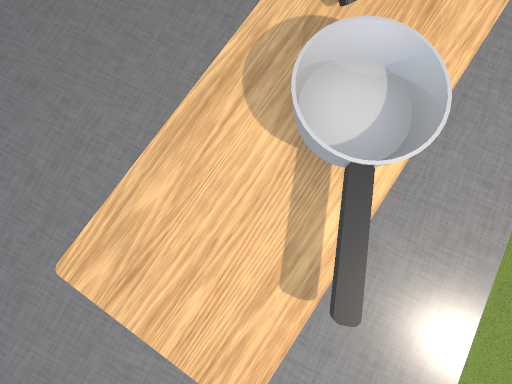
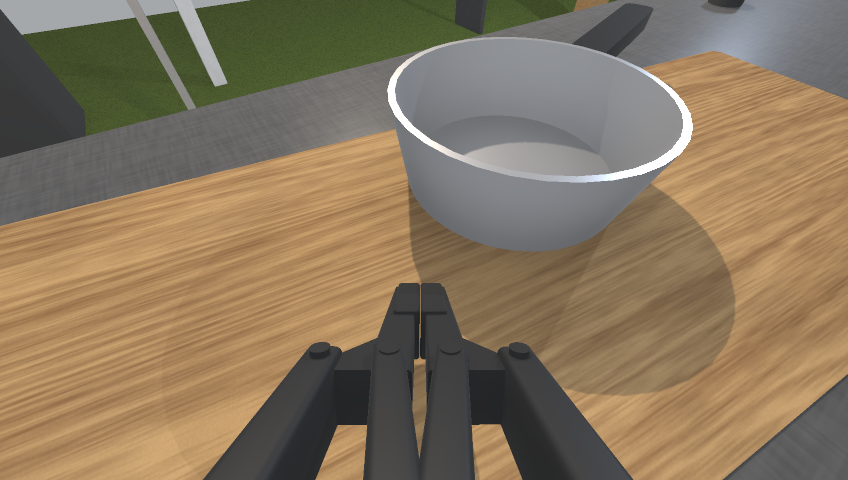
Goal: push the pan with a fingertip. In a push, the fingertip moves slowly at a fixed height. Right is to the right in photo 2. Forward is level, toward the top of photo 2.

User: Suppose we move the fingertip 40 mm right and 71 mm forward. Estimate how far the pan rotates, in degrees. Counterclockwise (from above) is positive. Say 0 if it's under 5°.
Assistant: 0

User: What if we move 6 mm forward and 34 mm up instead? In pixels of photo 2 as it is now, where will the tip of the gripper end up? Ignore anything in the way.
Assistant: (420, 229)

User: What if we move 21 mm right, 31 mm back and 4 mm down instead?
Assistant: (485, 396)

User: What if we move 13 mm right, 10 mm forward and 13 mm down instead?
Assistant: (452, 297)

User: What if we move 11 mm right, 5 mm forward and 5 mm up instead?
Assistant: (451, 283)
